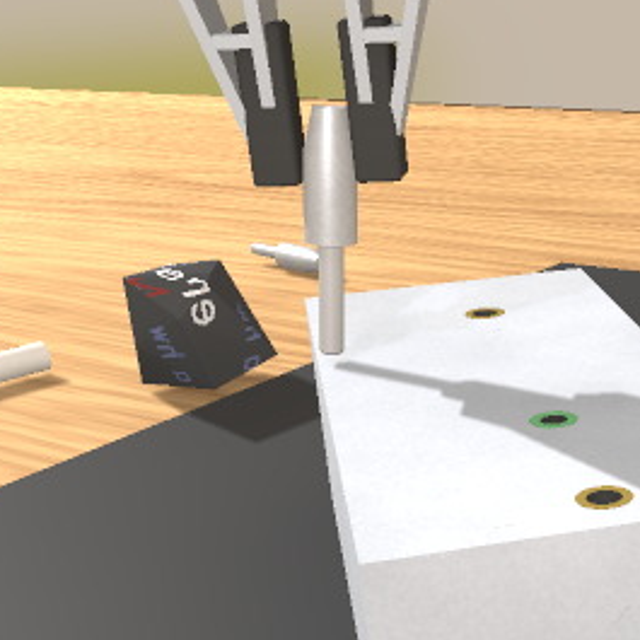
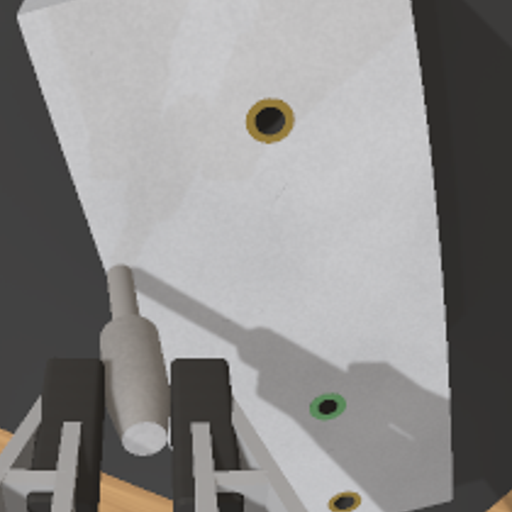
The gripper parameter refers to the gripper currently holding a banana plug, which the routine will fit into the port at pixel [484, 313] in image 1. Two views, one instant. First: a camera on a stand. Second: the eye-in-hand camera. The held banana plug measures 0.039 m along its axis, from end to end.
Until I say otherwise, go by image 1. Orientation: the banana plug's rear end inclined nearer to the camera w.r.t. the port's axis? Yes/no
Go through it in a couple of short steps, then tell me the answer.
Tip at (331, 353)
30 mm back along its center line: (330, 163)
If it were straight, that would be at (306, 165)
The difference has a component of 1.5 px further from the camera
At about 1.11 px/mm, that's 1.5 / 1.11 = 1.4 mm
Its rear end leans asin(1.4 / 30) = 3° that way, so its tip points nearer to the camera
Answer: No
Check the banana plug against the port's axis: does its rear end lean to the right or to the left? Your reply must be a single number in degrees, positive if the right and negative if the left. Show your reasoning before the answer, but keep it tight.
Tip at (331, 353)
30 mm back along its center line: (330, 163)
If it were straight, that would be at (306, 165)
The difference has a component of 23.1 px to the right
At about 6.63 px/mm, that's 23.1 / 6.63 = 3.5 mm
Its rear end leans asin(3.5 / 30) = 7° that way, so its tip points to the left
Answer: 7
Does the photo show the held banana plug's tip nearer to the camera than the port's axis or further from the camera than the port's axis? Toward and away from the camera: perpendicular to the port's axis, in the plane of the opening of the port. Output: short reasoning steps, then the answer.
Image 1: tip at (331, 353), port at (484, 313)
Image 2: tip at (119, 273), port at (270, 120)
Let g be the gap along the axis, d the offset away from image 1's camera, and s the offset to the right in image 1
s ≈ -26.2 mm
In image 1 it looks -4.5 mm out along the axis: 0.96 g + 0.27 d + 0.01 s = -4.5
In image 2 it looks 15.4 mm out along the axis: 0.43 g - 0.89 d + 0.16 s = 15.4
Solving: g = 1.6 mm, d = -21.3 mm
Answer: Nearer
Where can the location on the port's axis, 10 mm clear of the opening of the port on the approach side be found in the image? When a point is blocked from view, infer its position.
(479, 258)
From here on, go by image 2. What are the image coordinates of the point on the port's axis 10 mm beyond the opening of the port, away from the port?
(279, 151)
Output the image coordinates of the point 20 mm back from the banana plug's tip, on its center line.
(130, 347)
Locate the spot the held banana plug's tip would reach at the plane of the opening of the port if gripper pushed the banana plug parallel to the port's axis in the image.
(119, 267)
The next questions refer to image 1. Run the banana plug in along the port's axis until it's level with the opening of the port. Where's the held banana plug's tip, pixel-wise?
(333, 362)
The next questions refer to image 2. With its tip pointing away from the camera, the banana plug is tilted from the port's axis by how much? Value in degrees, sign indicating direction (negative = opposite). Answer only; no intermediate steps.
3
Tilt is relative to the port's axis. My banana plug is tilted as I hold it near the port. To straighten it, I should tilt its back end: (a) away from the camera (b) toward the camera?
a
